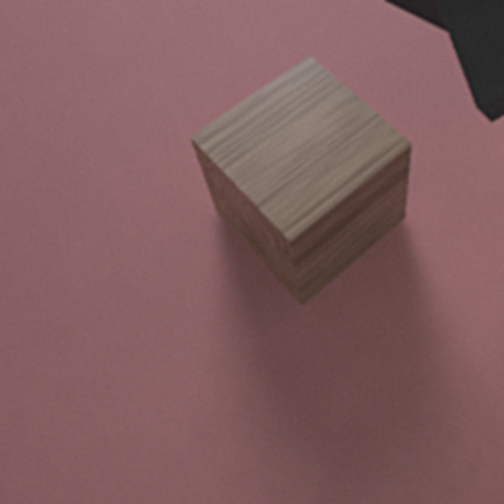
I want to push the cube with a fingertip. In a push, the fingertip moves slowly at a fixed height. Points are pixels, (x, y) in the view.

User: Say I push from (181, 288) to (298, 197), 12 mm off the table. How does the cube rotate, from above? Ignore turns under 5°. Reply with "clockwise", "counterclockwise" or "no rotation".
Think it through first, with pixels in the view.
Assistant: In the view, it goes mostly right.
The center of mass is at (306, 180). Projected to the push's height, it's at (307, 190).
The push's line passes through the center of mass.
Pushing right, through the center of mass, slides it with almost no turn.
Answer: no rotation
